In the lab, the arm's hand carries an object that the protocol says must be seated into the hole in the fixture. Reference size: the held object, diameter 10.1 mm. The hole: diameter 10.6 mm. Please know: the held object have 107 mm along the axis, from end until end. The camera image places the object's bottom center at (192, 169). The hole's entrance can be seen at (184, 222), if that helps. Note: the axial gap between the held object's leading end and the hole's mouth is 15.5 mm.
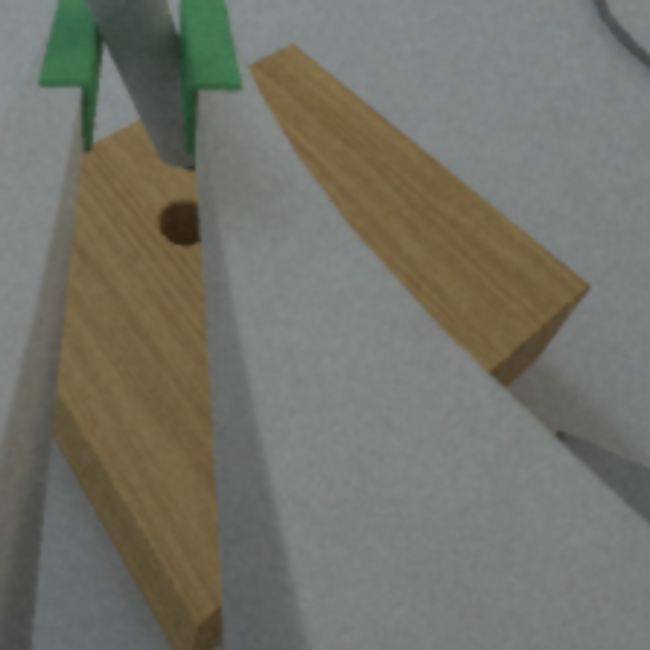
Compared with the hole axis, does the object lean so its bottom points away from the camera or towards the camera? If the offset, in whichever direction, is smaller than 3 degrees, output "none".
away

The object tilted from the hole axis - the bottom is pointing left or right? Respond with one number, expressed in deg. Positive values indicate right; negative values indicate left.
10
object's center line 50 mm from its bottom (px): (143, 42)
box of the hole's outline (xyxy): [158, 201, 209, 244]
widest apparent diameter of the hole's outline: 51 px
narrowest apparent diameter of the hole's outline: 43 px
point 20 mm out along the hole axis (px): (189, 160)
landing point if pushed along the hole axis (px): (188, 216)
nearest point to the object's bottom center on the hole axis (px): (188, 175)
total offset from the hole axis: 1.7 mm
